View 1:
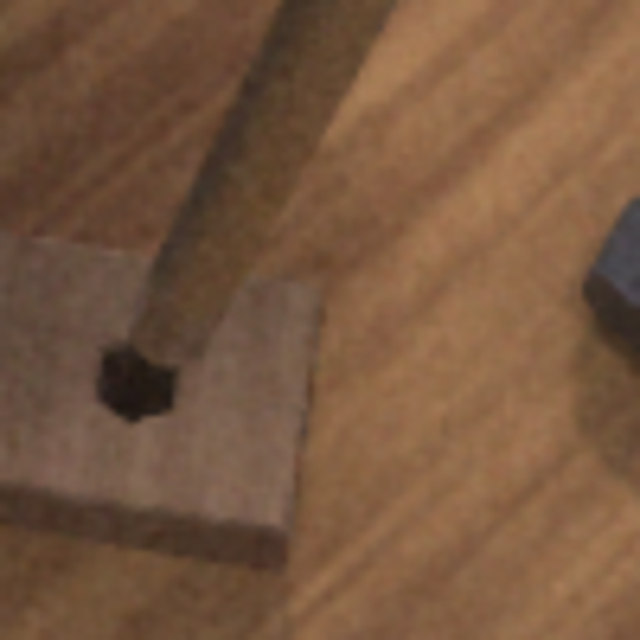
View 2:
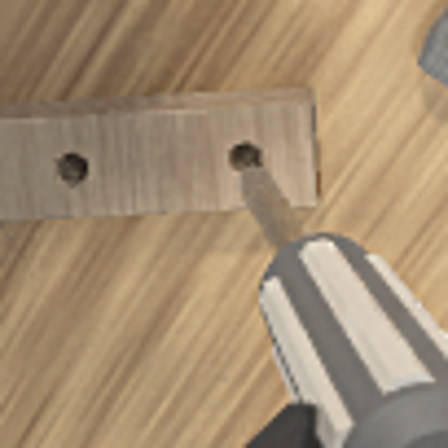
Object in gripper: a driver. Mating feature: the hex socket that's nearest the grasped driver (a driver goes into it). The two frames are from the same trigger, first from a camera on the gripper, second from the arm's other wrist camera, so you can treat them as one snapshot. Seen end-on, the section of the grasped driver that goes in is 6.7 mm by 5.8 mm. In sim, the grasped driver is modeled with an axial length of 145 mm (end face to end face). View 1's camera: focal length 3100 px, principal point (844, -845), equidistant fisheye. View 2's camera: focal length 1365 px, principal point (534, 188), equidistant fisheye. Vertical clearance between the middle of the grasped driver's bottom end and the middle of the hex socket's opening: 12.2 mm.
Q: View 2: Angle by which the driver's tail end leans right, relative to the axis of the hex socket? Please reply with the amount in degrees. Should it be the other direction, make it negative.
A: 9

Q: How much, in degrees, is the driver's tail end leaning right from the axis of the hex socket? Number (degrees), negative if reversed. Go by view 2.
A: 9

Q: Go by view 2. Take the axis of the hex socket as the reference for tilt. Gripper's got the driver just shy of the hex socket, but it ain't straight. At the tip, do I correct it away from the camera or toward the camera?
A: Toward

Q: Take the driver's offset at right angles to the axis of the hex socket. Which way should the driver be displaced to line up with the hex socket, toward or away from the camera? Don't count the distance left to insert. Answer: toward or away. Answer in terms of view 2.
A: away

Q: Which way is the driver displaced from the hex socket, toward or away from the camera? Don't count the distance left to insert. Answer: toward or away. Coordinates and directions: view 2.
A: toward

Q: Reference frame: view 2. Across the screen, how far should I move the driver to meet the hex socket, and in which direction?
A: 2.4 mm to the left
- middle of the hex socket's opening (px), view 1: (136, 381)
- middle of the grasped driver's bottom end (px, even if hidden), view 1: (165, 334)
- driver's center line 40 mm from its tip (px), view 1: (296, 82)
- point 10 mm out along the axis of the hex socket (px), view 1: (132, 338)
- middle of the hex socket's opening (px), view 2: (246, 160)
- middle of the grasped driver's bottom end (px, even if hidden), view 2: (253, 180)
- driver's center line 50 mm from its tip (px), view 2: (290, 242)
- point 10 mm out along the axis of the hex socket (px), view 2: (241, 177)
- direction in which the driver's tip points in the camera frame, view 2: [-0.31, -0.20, 0.93]
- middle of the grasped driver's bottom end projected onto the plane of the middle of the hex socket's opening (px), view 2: (259, 159)
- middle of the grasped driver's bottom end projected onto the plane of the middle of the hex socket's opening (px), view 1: (168, 386)

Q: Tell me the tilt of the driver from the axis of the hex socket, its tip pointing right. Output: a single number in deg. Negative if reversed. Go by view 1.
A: -14

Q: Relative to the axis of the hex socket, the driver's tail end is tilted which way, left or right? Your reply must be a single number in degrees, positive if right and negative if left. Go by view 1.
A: 14
